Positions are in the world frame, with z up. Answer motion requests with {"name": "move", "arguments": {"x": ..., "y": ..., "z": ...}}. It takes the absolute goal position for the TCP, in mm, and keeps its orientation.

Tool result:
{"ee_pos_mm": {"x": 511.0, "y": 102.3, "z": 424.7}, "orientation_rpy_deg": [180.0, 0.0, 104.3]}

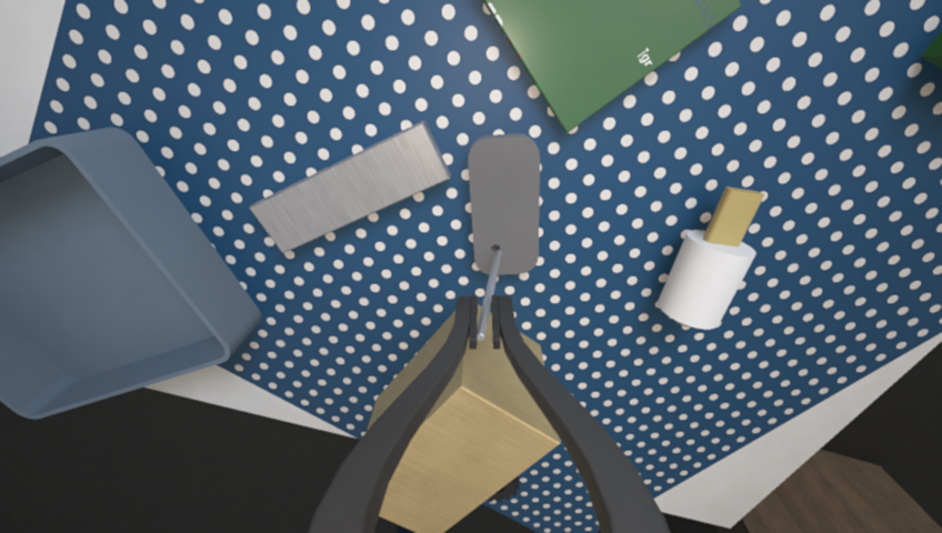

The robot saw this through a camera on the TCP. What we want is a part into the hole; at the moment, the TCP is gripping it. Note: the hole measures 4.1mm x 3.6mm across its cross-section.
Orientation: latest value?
[180.0, 0.0, 104.3]
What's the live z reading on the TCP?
424.7
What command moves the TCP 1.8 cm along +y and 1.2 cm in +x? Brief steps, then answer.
Now at {"x": 511.0, "y": 102.3, "z": 424.7}
Move by {"x": 12.0, "y": 18.0, "z": 0.0}
x: 511.0 + 12.0 = 523.0
y: 102.3 + 18.0 = 120.3
z: 424.7 + 0.0 = 424.7
=> {"name": "move", "arguments": {"x": 523.0, "y": 120.3, "z": 424.7}}
